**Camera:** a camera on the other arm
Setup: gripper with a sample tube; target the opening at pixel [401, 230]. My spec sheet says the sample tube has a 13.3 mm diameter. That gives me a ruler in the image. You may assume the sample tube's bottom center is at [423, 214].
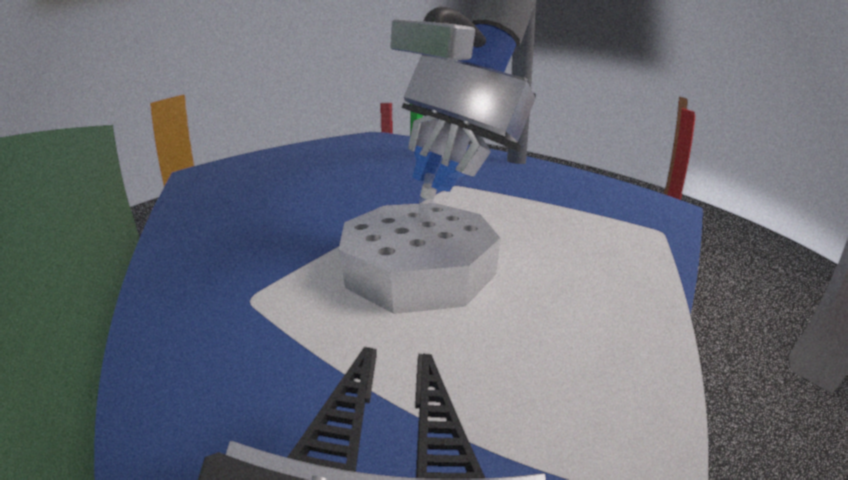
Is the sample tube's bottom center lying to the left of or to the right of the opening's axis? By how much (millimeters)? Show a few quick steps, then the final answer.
Bottom at [423, 214], opening at [401, 230]
Gap along the axis ≈ 3.7 mm
Pushed straight in, it lands at [423, 218]
Its miss has a component of 22.1 px to the right
Scale that way ≈ 1.07 px/mm
Offset = 22.1 / 1.07 = 20.7 mm
Final answer: 20.7 mm right
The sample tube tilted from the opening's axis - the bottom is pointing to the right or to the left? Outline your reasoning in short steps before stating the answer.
Bottom at [423, 214]
30 mm back along its center line: [429, 187]
If it were straight, that would be at [423, 185]
The difference has a component of 6.3 px to the right
At about 1.08 px/mm, that's 6.3 / 1.08 = 5.8 mm
Its tail end leans asin(5.8 / 30) = 11° that way, so its bottom points to the left
Final answer: Left
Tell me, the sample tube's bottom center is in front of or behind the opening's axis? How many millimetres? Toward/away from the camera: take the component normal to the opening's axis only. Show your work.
Bottom at [423, 214], opening at [401, 230]
Gap along the axis ≈ 3.7 mm
Pushed straight in, it lands at [423, 218]
Its miss has a component of 11.9 px away from the viewer
Scale that way ≈ 0.43 px/mm
Offset = 11.9 / 0.43 = 27.7 mm
Final answer: 27.7 mm behind
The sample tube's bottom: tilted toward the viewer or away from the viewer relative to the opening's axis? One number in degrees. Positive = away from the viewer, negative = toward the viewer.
+8
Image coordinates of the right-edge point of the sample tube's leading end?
[429, 215]
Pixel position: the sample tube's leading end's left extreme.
[417, 213]
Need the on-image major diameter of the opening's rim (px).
16
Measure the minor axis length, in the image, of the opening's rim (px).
7
